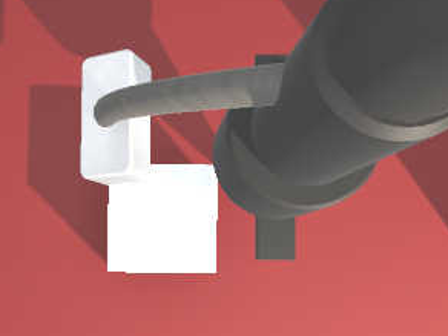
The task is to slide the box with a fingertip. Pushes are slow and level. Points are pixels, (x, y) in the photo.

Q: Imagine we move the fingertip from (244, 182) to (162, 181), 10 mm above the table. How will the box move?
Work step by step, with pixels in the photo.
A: In the photo, it goes mostly left.
The center of mass is at (161, 221).
The push's line passes above the center of mass.
Pushing left, above the center of mass, turns it counterclockwise.
Answer: It slides, and turns counterclockwise by about 25° (seen from above).
